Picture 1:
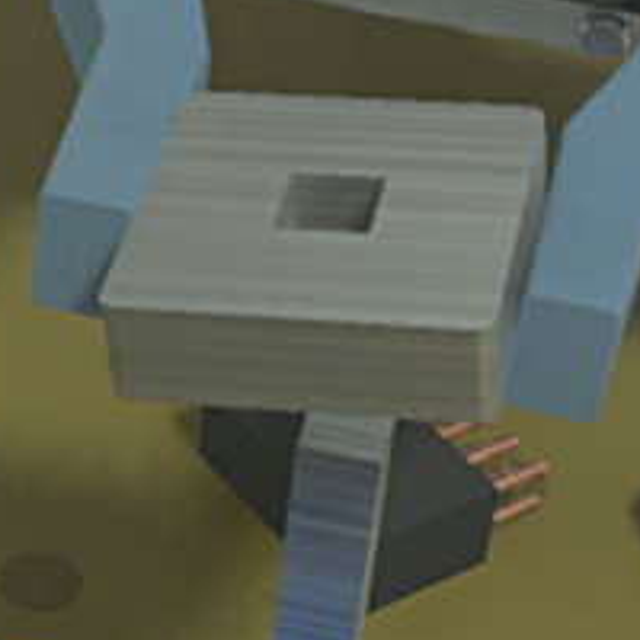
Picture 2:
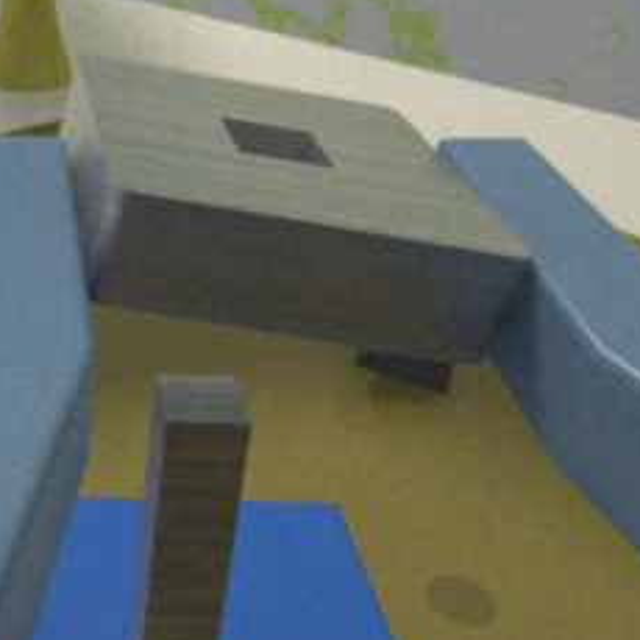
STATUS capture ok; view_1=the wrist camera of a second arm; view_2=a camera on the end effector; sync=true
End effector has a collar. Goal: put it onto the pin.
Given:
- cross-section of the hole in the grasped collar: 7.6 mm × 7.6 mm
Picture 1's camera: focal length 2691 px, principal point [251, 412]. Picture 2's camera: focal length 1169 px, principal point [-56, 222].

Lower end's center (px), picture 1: [336, 297]
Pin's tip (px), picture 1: [347, 427]
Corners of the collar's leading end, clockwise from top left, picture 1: [196, 182], [548, 200], [497, 428], [108, 400]
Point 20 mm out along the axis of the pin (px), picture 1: [374, 233]
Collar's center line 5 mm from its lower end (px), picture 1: [332, 245]
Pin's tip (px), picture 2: [202, 398]
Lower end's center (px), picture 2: [243, 242]
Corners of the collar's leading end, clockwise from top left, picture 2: [54, 143], [363, 196], [489, 371], [81, 304]
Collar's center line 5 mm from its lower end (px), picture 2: [261, 187]
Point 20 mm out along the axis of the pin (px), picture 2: [229, 187]
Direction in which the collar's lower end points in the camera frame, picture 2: [-0.17, 0.88, 0.43]
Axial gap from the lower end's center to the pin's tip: 0.014 m
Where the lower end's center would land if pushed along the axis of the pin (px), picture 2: [223, 388]
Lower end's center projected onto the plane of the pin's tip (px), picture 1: [318, 434]
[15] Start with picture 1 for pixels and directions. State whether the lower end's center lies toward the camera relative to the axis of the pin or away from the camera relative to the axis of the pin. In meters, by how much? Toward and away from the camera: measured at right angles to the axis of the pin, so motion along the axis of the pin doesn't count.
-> 0.001 m toward
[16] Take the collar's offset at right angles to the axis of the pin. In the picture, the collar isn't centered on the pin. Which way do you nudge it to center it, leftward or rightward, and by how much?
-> Rightward, 2 mm
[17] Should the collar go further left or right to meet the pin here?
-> right
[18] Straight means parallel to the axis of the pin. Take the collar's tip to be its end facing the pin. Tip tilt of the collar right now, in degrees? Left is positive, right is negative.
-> -10°
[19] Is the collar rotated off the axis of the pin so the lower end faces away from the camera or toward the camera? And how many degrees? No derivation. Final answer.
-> 1° toward
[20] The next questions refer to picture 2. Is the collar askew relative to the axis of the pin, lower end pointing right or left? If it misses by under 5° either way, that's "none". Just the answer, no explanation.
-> Left
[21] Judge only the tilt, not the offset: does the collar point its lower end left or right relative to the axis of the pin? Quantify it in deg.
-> 9° left
